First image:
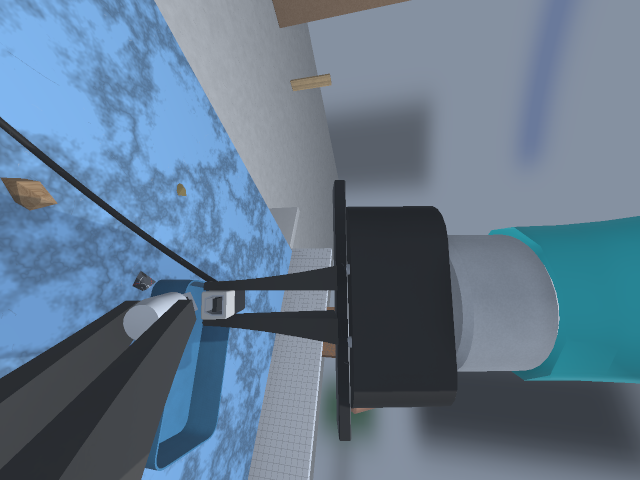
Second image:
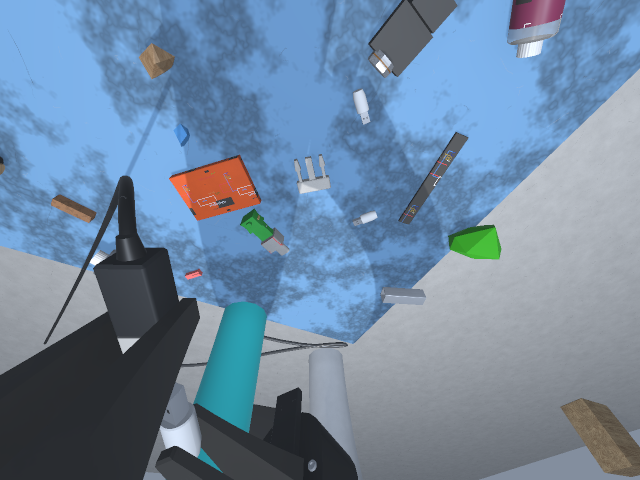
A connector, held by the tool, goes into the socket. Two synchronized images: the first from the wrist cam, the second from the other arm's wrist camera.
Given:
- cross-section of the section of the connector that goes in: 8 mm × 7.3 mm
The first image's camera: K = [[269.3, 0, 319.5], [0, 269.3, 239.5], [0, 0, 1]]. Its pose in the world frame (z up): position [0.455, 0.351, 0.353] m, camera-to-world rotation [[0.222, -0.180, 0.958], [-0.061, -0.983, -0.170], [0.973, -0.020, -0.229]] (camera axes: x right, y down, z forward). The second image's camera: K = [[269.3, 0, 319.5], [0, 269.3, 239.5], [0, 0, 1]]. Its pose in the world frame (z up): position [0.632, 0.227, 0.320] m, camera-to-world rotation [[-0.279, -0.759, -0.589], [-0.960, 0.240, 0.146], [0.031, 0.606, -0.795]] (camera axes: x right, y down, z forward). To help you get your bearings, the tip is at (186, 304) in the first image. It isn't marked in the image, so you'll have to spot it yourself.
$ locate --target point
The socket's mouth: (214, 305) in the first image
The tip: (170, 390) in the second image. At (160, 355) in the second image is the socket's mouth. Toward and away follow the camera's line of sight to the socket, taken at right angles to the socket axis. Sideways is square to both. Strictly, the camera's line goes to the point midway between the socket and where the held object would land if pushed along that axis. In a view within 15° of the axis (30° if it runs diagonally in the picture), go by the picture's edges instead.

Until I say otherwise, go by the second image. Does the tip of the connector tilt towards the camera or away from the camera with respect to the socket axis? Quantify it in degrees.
away, 5 deg
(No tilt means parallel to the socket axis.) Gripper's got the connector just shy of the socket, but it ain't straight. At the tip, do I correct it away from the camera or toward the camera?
Toward
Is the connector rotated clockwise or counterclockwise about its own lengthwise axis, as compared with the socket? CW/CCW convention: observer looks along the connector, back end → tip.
counterclockwise
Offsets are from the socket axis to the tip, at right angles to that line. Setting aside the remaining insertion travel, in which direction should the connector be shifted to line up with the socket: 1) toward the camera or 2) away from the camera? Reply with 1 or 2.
1
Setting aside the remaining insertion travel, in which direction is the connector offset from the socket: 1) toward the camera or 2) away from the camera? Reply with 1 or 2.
2
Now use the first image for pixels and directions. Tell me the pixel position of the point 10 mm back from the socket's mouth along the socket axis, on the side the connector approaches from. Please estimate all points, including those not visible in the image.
(206, 307)
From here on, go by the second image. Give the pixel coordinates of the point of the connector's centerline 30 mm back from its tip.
(185, 447)
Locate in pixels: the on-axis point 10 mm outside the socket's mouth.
(166, 377)
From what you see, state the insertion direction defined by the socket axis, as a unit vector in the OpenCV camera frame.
[0.01, -0.92, -0.38]
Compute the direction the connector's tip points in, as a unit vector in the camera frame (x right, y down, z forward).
[-0.04, -0.95, -0.31]
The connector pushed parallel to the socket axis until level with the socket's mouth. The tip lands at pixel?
(157, 346)
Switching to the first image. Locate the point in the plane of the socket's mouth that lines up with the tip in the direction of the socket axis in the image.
(205, 299)
